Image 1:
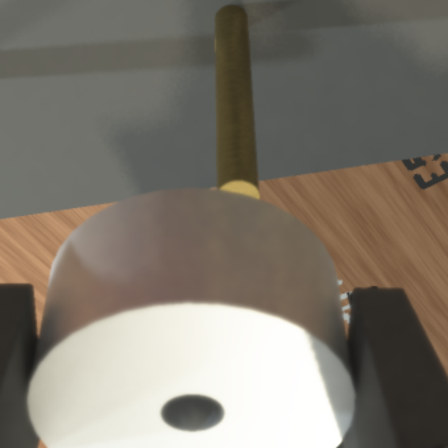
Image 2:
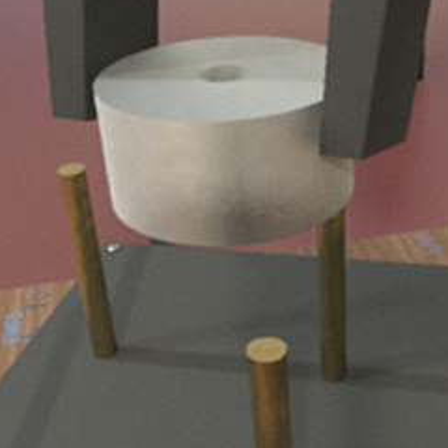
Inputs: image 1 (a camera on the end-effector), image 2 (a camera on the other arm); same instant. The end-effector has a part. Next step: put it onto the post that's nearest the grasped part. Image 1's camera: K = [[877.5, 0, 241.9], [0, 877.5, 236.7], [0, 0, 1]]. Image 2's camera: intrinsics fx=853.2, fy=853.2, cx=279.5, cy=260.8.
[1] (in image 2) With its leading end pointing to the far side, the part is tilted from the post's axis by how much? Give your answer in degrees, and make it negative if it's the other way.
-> 0
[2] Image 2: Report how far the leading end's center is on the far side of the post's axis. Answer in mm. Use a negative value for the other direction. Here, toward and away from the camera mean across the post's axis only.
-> 8.9
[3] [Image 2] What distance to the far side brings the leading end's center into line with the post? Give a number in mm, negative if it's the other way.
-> -8.9
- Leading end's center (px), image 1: (194, 296)
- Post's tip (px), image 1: (238, 197)
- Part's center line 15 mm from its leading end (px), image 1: (193, 376)
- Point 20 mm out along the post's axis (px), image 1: (241, 277)
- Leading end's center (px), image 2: (233, 187)
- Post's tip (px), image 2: (266, 349)
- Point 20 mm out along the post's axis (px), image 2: (260, 258)
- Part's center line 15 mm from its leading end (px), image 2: (226, 108)
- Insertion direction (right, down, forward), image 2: [0.05, 0.86, 0.51]
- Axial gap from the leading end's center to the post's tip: 29.7 mm
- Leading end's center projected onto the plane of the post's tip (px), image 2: (244, 324)
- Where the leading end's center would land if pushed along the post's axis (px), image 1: (196, 170)
